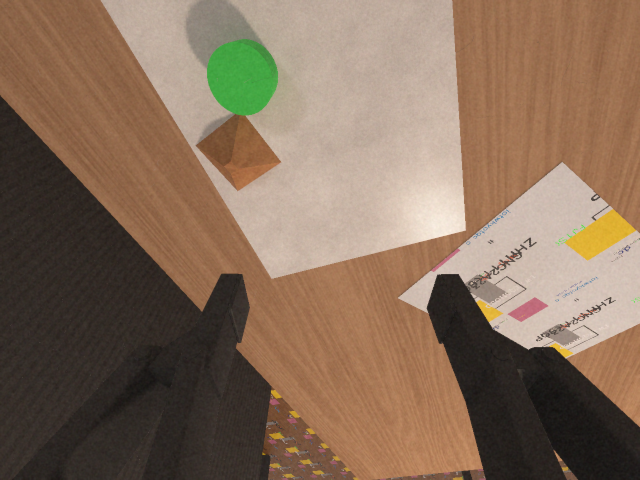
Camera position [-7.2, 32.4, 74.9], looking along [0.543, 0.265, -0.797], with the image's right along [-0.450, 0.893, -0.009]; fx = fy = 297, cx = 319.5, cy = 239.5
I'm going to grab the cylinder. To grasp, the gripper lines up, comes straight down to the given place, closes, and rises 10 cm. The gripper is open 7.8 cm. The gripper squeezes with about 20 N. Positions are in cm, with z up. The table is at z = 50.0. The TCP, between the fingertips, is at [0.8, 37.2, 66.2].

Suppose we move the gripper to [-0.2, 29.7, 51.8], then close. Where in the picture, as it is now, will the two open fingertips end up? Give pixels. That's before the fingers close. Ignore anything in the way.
[192, 102] and [299, 101]

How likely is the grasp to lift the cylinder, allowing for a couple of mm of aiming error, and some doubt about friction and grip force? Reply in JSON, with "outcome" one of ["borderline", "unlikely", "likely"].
{"outcome": "likely"}

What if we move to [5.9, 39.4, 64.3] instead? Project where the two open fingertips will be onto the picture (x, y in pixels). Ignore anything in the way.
[260, 333] and [394, 333]

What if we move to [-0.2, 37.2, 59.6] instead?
[275, 197] and [409, 197]

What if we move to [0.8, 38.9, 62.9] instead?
[290, 255] and [439, 255]

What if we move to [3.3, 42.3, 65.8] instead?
[325, 346] and [475, 346]
